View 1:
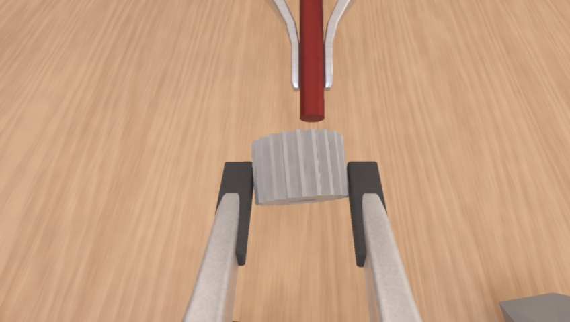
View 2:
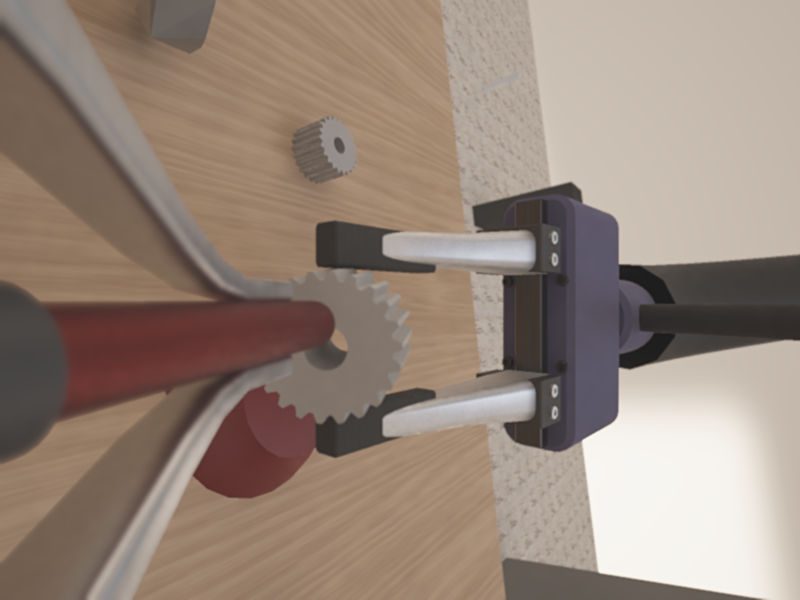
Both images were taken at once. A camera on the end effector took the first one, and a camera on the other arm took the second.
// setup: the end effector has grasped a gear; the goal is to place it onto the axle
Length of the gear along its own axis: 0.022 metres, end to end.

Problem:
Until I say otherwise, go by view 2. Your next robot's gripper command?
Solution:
Swing the gear's tail end 6° down in the image, pivoting on its leading end. Move the gear 6 mm up in the image and 1 mm towards the camera. Then push it straight on.
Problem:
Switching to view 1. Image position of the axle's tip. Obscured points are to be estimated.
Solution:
(312, 118)
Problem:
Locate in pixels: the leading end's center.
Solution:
(296, 141)
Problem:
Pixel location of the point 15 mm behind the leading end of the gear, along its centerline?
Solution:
(300, 181)
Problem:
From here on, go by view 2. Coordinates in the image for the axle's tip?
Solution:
(312, 324)
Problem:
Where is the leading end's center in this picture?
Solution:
(325, 348)
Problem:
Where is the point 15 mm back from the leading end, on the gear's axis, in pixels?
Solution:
(341, 337)
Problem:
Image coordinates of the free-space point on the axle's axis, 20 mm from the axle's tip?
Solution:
(340, 320)
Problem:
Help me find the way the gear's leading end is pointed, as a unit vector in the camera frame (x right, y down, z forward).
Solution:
[-0.12, 0.09, -0.99]
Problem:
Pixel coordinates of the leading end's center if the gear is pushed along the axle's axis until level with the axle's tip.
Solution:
(311, 352)
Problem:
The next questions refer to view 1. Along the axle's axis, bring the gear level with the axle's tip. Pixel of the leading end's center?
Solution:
(296, 118)
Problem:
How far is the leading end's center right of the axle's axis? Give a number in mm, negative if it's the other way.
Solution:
-6
